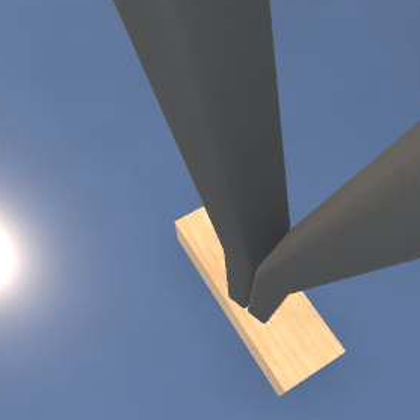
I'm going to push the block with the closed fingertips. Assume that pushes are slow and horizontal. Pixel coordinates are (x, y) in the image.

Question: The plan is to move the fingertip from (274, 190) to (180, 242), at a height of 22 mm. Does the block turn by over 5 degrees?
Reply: Yes.
